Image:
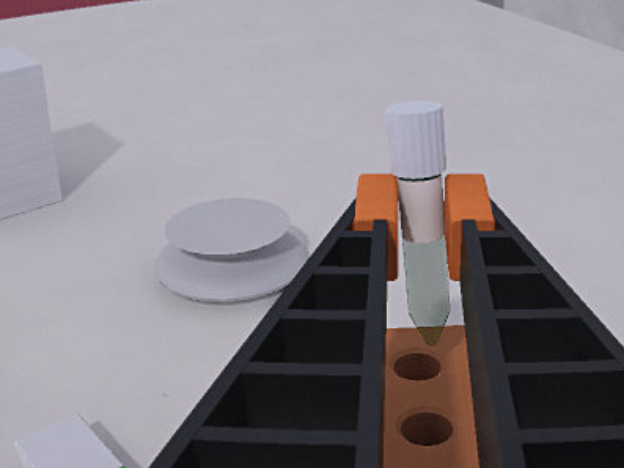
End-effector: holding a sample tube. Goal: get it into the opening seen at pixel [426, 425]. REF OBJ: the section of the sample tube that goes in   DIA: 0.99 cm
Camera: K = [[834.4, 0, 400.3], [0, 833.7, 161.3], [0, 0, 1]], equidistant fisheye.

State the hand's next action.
Tilt the sample tube's rear end 5° right and 5° towards the camera, pivoting on its lower end. Move the sample tube 19 mm towards the camera. Then guide it straight in.
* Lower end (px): x=431, y=343
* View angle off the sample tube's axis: 60°
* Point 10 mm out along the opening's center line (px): x=427, y=391
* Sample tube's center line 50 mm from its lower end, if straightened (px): x=435, y=148
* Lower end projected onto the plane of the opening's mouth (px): x=430, y=377
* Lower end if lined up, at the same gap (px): x=427, y=390
